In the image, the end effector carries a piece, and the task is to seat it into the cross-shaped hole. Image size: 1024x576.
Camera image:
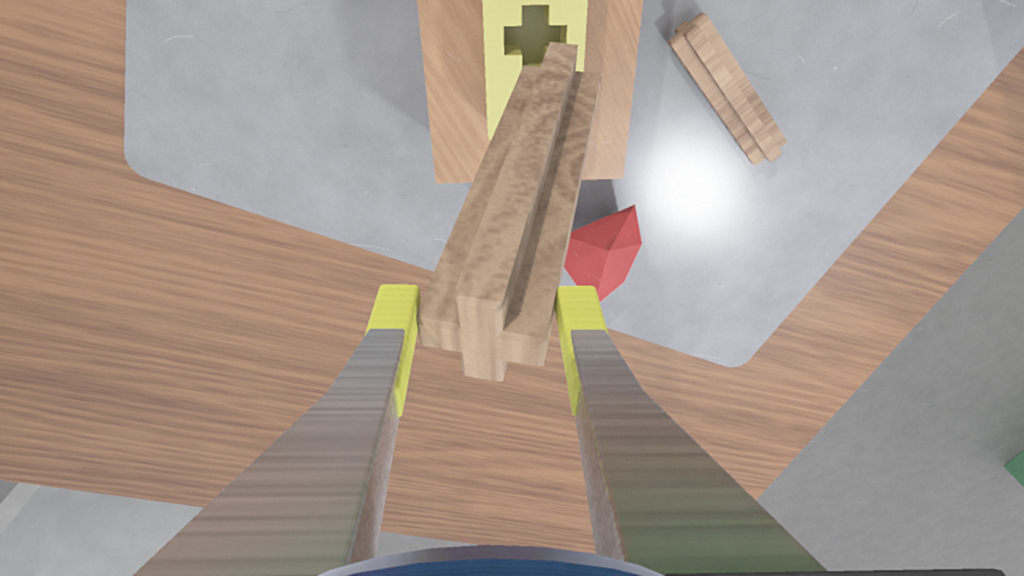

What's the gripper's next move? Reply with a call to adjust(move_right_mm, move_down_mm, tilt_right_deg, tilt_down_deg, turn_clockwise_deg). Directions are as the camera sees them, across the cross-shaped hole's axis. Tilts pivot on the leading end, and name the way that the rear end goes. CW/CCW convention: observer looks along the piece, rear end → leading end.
adjust(-3.4, 0.5, 14, -13, -3)
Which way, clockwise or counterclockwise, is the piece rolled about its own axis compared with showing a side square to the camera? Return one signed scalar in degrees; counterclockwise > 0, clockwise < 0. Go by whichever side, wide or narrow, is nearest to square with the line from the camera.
12.2
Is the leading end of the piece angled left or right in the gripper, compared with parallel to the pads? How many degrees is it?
right, 13.3 degrees
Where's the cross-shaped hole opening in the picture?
(535, 40)
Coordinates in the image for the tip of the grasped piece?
(561, 81)
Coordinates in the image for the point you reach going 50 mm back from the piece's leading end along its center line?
(538, 155)
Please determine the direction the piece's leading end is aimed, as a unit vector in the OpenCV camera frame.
[0.21, -0.72, 0.66]
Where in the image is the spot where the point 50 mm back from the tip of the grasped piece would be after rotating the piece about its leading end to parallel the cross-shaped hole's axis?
(579, 120)
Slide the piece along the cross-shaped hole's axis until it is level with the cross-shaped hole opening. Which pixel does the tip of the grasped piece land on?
(541, 39)
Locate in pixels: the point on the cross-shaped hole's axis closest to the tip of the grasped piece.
(552, 82)
